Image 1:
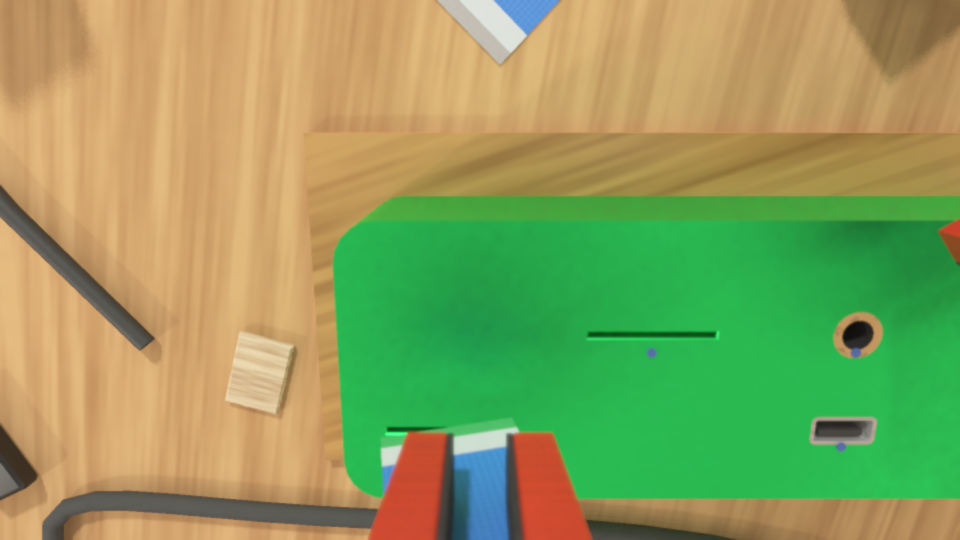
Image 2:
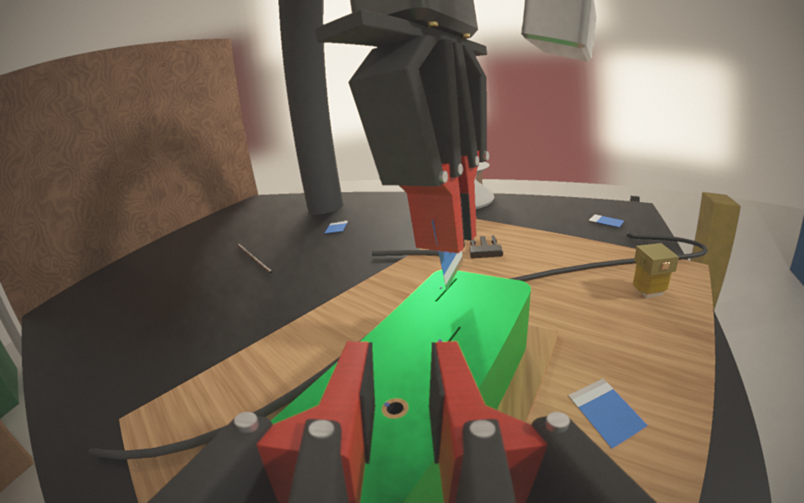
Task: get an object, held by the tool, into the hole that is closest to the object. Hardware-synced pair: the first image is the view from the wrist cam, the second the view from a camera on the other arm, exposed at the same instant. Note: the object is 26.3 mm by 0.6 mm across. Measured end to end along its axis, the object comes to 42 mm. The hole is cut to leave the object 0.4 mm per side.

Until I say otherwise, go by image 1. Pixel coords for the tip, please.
(447, 428)
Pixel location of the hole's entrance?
(448, 430)
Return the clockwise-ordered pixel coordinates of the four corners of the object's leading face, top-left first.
(383, 437), (509, 418), (509, 420), (383, 440)
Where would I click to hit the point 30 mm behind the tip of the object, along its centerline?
(474, 526)
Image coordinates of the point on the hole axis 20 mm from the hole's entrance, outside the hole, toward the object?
(443, 484)
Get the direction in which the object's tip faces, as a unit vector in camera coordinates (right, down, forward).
[-0.19, -0.24, 0.95]
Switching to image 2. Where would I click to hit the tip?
(455, 275)
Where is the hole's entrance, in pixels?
(446, 289)
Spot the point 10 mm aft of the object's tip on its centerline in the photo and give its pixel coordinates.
(452, 260)
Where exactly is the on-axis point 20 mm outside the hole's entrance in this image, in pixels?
(444, 258)
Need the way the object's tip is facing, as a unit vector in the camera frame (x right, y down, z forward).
[0.23, 0.82, 0.53]
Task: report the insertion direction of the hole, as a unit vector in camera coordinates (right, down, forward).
[0.13, 0.91, 0.40]
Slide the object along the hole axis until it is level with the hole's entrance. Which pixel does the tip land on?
(456, 291)
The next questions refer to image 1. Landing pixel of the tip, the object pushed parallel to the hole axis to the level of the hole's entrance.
(450, 404)
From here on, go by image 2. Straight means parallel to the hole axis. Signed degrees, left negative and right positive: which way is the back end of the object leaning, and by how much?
-5°
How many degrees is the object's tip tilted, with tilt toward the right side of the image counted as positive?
5°
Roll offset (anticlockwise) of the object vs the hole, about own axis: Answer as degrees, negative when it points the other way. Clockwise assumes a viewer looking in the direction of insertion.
4
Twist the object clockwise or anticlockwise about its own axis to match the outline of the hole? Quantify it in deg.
Clockwise, 4°
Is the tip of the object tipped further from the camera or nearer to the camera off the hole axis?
Further
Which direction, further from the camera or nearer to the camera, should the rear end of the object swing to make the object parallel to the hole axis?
Further
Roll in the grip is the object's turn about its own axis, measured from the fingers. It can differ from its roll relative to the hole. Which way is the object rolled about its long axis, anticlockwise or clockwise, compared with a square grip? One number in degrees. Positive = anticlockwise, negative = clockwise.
4
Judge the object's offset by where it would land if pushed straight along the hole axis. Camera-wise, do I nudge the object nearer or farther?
farther
